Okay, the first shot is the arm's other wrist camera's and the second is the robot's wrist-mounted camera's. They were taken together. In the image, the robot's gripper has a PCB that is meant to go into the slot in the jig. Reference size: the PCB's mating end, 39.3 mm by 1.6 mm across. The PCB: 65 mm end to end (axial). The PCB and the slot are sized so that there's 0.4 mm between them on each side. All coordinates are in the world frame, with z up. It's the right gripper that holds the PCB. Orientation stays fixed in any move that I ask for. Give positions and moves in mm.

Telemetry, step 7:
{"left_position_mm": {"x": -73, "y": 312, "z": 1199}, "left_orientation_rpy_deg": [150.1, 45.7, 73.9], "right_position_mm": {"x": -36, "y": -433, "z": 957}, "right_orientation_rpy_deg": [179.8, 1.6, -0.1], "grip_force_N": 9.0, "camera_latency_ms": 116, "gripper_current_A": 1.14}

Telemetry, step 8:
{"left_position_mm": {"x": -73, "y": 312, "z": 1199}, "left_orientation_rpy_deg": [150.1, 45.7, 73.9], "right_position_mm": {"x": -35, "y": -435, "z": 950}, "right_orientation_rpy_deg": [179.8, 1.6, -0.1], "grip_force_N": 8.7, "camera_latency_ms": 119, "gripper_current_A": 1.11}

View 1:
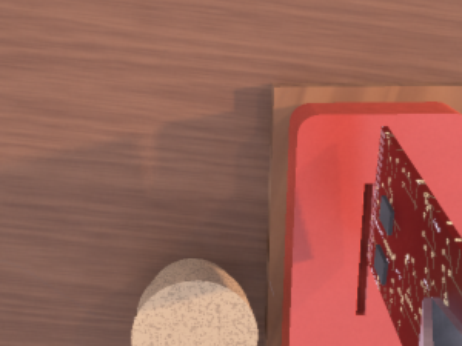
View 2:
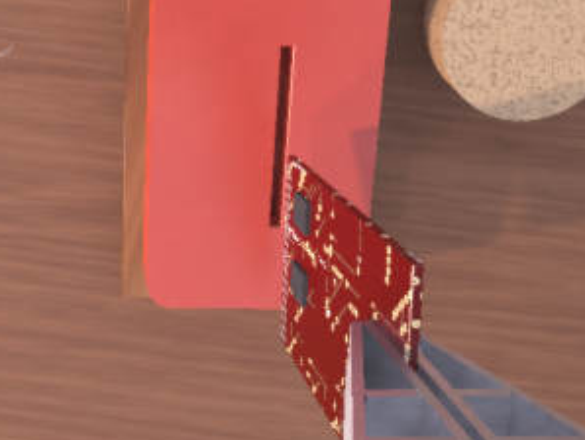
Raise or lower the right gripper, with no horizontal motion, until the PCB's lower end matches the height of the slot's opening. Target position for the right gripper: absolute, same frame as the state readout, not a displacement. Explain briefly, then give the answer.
Now at {"x": -35, "y": -435, "z": 950}
Move by {"x": 0, "y": 0, "z": -9}
x: -35 + 0 = -35
y: -435 + 0 = -435
z: 950 - 9 = 941
Final answer: {"x": -35, "y": -435, "z": 941}
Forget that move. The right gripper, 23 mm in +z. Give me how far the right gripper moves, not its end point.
{"x": 0, "y": 0, "z": 23}
